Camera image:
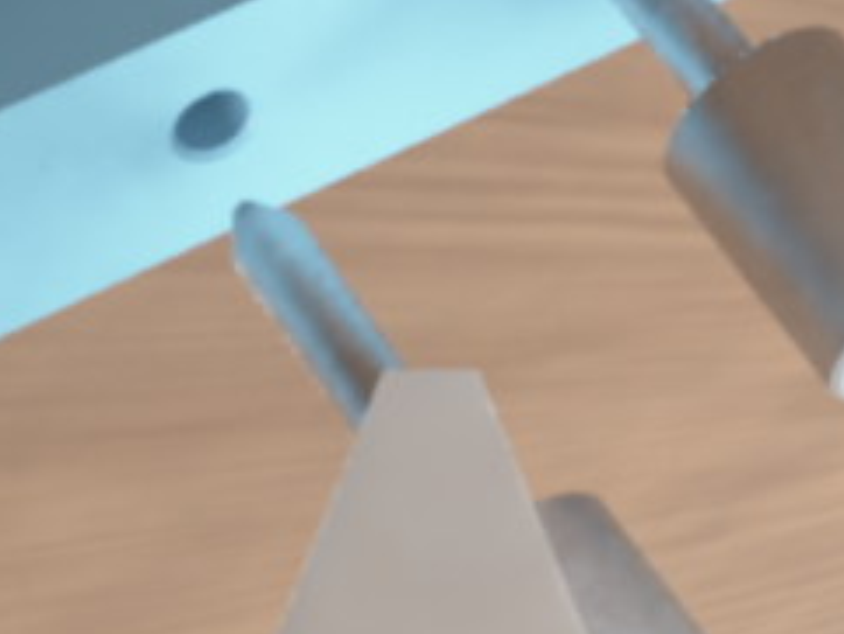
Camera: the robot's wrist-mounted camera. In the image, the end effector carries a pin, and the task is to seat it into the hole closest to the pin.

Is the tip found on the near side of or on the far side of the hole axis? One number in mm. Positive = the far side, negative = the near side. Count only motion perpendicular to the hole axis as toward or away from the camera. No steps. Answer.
2.3
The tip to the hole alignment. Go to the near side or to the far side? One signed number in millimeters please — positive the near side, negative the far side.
2.3
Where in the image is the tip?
(244, 210)
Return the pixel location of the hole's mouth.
(216, 126)
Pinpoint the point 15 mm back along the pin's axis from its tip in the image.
(338, 343)
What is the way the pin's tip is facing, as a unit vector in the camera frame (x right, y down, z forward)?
[-0.53, -0.73, 0.42]
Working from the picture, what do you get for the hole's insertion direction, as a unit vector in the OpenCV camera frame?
[-0.47, -0.76, 0.45]
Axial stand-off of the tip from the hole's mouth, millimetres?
7.0 mm
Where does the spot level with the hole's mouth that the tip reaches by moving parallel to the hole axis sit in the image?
(209, 151)
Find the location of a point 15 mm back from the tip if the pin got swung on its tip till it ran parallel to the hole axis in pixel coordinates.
(324, 349)
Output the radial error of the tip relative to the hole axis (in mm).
2.7 mm
